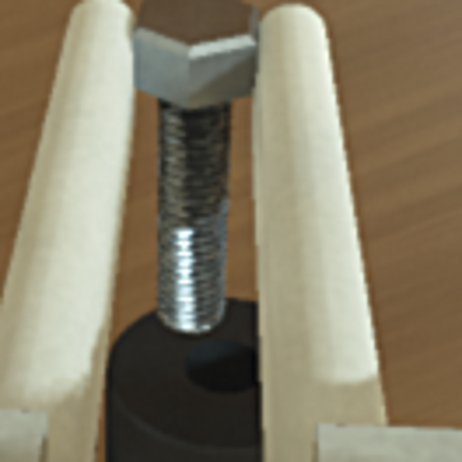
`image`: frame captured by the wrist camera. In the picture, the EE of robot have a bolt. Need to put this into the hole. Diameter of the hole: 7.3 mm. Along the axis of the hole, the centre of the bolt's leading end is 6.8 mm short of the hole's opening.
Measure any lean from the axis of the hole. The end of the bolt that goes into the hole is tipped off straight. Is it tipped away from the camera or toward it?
away

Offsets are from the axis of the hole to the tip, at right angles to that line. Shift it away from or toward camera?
Away

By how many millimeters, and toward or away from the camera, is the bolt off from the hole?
1.5 mm toward the camera.

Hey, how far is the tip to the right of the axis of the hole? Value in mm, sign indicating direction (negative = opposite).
-3.2

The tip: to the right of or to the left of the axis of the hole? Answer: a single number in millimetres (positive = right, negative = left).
-3.2

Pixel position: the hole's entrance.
[224, 365]

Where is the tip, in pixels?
[190, 309]

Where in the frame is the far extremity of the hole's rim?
[225, 339]

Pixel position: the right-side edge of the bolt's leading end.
[224, 311]

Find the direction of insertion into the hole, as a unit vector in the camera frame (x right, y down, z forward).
[-0.03, 0.94, 0.34]

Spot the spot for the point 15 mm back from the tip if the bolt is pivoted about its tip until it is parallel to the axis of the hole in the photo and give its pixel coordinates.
[197, 156]

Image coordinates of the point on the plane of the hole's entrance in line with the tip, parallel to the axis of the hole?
[187, 374]
